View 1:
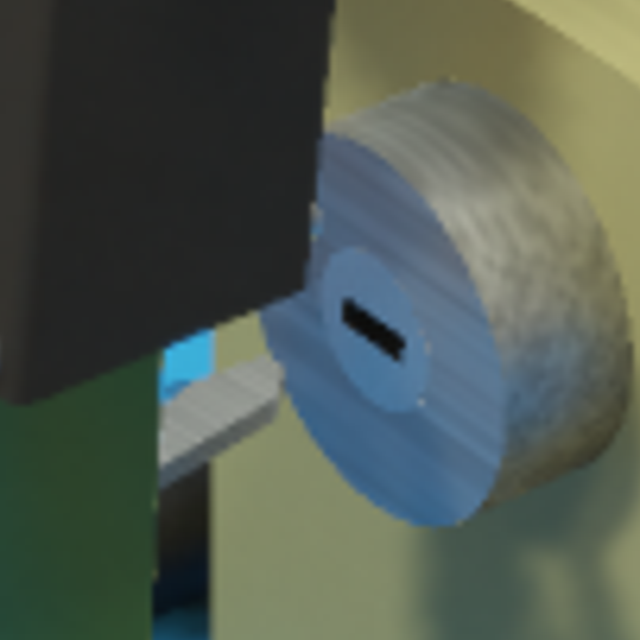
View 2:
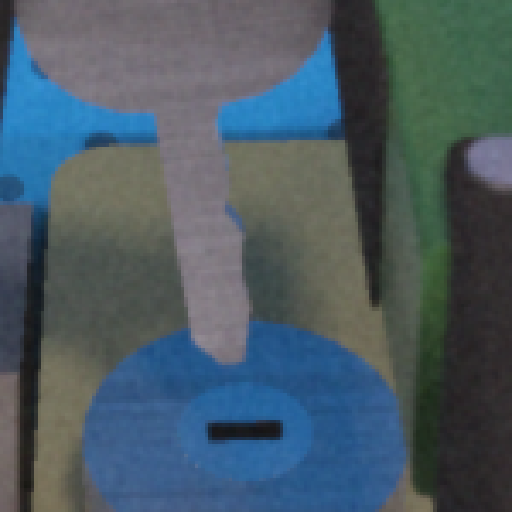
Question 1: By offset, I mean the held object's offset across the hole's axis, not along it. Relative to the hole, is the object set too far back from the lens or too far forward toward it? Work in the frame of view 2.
Too far forward toward the lens, 1.2 mm.
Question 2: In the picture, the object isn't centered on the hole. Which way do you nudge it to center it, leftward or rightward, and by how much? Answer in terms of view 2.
Rightward, 1.2 mm
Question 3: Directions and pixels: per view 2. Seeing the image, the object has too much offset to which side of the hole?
The left
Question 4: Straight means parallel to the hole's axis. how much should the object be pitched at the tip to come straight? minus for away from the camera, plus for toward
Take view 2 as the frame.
-2°
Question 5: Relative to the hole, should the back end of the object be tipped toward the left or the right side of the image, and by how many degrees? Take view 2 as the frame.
Toward the right side, 7 degrees
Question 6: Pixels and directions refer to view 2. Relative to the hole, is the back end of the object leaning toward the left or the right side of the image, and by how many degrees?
Toward the left side, 7 degrees
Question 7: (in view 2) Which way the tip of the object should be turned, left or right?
It should be turned to the left.
